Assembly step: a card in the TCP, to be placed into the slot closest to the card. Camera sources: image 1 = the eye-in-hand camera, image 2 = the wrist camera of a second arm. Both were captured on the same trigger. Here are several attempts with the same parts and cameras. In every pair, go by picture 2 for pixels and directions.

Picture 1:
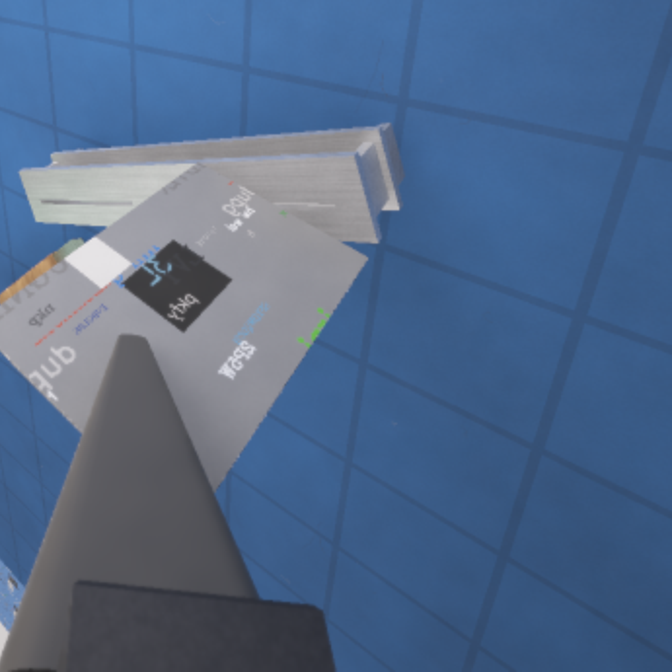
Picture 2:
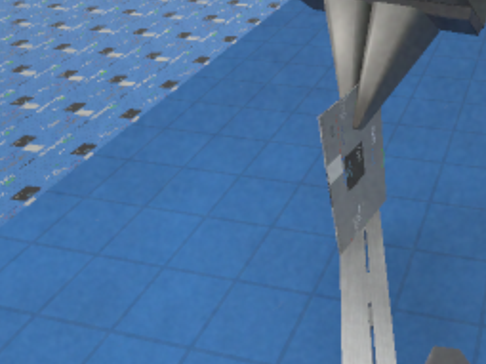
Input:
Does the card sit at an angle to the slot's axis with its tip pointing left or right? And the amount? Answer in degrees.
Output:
0 degrees
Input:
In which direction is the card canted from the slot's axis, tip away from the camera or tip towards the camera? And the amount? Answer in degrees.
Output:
0 degrees
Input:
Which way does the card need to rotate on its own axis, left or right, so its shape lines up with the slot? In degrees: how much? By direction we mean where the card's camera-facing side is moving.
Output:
right, 33 degrees

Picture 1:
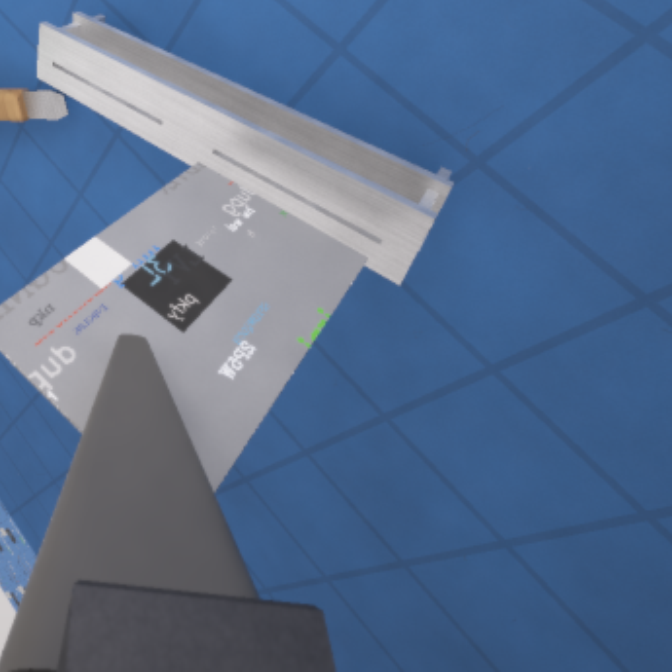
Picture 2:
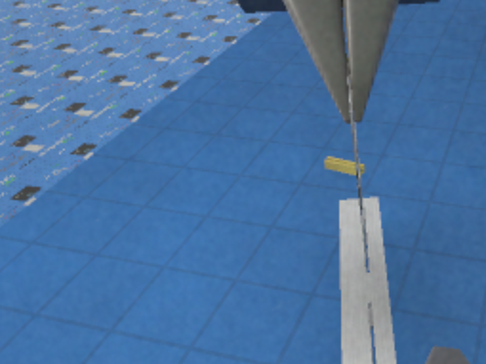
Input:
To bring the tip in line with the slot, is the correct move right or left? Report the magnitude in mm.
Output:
0.0 mm
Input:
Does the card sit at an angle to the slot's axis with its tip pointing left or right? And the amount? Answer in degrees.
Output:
0 degrees
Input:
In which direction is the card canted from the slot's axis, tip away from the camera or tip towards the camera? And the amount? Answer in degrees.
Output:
0 degrees
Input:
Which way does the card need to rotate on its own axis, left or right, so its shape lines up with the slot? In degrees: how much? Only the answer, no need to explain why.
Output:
0 degrees
